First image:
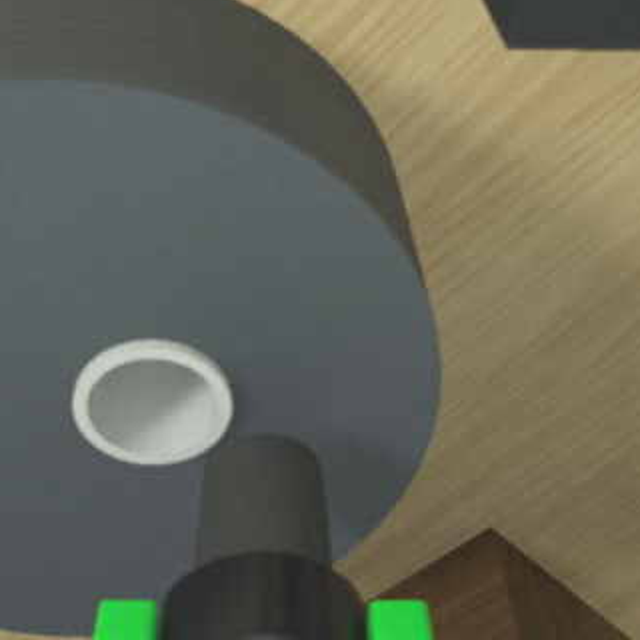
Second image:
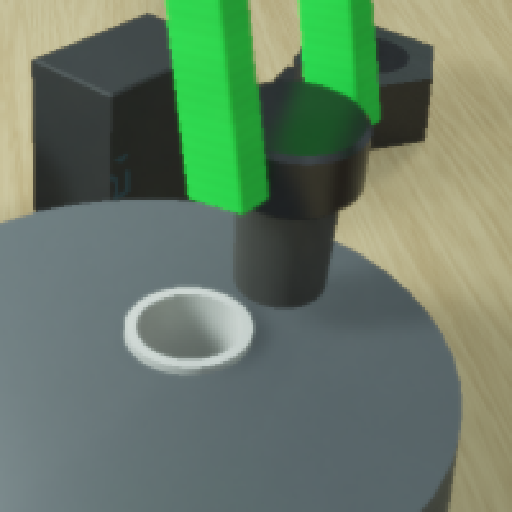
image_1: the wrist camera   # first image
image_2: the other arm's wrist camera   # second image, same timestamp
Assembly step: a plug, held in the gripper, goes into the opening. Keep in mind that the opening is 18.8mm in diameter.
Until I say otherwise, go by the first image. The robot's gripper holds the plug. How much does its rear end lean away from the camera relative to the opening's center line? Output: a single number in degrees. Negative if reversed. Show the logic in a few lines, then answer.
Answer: Tip at (263, 473)
20 mm back along its center line: (263, 598)
If it were straight, that would be at (268, 592)
The difference has a component of 6.1 px further from the camera
At about 5.08 px/mm, that's 6.1 / 5.08 = 1.2 mm
Its rear end leans asin(1.2 / 20) = 3° that way, so its tip points nearer to the camera
Final answer: 3
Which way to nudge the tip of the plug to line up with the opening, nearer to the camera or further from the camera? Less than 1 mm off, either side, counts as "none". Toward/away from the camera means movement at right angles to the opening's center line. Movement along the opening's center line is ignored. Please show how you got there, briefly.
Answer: The first image: tip at (263, 473), opening at (152, 408)
The second image: tip at (279, 277), opening at (189, 325)
Let g be the gap along the axis, d the offset away from the first image's camera, and s the offset to the right in the first image
s ≈ 15.8 mm
In the first image it looks 8.4 mm out along the axis: 0.7 g + 0.72 d - 0.05 s = 8.4
In the second image it looks 8.8 mm out along the axis: 0.8 g - 0.4 d + 0.46 s = 8.8
Solving: g = 5.6 mm, d = 7.3 mm
Final answer: Nearer
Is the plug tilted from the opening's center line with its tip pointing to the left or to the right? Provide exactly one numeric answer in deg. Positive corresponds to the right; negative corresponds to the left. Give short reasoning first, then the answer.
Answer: Tip at (263, 473)
20 mm back along its center line: (263, 598)
If it were straight, that would be at (268, 592)
The difference has a component of 5.3 px to the left
At about 7.8 px/mm, that's 5.3 / 7.8 = 0.7 mm
Its rear end leans asin(0.7 / 20) = 2° that way, so its tip points to the right
Final answer: 2
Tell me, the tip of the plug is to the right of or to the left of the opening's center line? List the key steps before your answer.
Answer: Tip at (263, 473), opening at (152, 408)
Gap along the axis ≈ 5.7 mm
Pushed straight in, it lands at (261, 444)
Its miss has a component of 109.2 px to the right
Scale that way ≈ 6.89 px/mm
Offset = 109.2 / 6.89 = 15.8 mm
Final answer: Right
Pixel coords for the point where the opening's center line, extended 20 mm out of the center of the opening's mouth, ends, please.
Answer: (145, 519)
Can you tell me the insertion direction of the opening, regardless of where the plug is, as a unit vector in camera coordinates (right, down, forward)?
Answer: [-0.04, -0.52, 0.85]
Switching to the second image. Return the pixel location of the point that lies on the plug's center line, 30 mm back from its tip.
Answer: (294, 137)
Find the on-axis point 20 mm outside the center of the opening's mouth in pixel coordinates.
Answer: (192, 229)
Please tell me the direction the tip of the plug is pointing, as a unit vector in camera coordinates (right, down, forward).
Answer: [-0.08, 0.88, 0.47]
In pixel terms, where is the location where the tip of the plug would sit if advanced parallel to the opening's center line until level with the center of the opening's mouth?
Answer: (277, 303)
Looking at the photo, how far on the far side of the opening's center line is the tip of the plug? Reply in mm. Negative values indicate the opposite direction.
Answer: 7.8
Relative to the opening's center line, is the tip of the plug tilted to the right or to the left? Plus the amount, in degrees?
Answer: Left, 1 degree
